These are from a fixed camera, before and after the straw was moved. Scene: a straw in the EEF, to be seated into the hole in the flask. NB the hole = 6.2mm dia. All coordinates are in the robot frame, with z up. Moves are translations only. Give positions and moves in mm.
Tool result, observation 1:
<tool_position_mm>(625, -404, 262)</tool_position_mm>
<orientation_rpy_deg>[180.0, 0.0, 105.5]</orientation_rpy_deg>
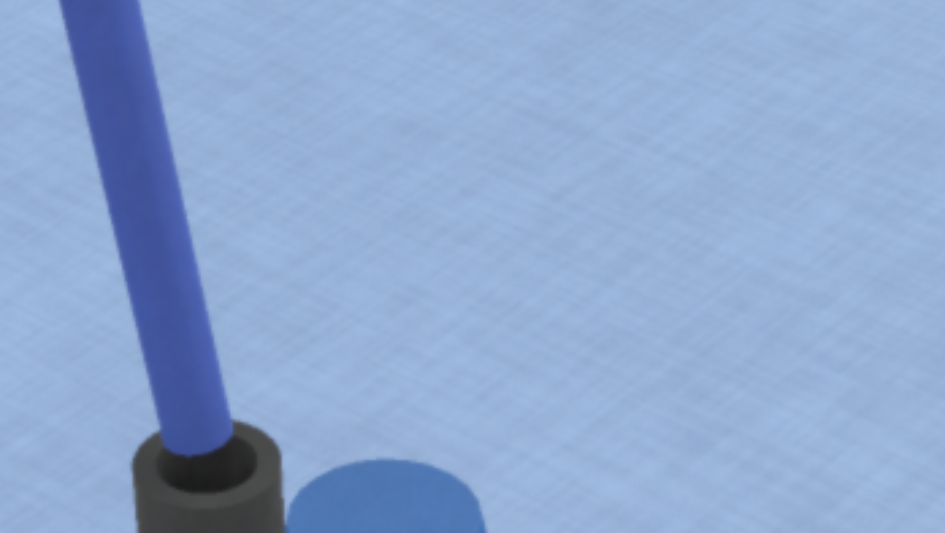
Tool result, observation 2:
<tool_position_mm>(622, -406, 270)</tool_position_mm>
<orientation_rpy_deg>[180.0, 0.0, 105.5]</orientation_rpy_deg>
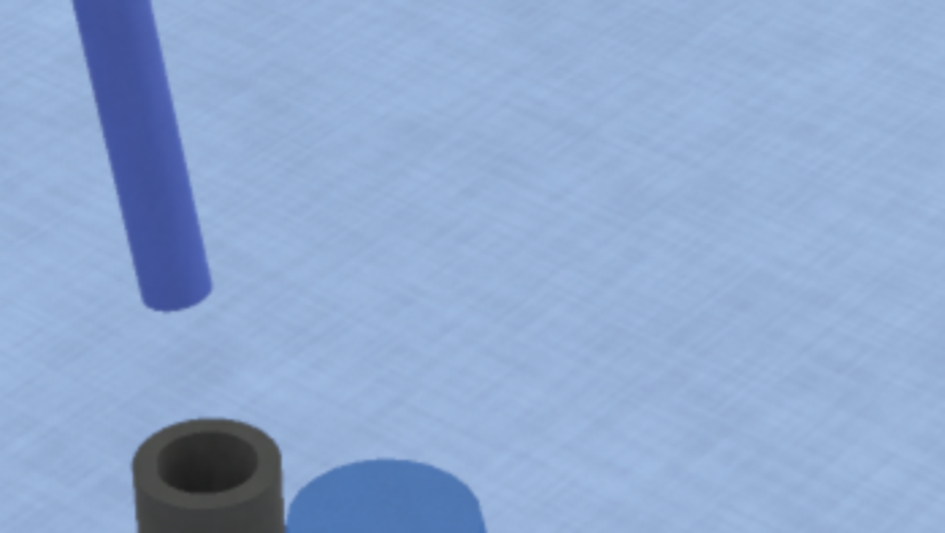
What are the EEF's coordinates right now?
(622, -406, 270)
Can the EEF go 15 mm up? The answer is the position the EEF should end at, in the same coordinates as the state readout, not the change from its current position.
(622, -406, 285)
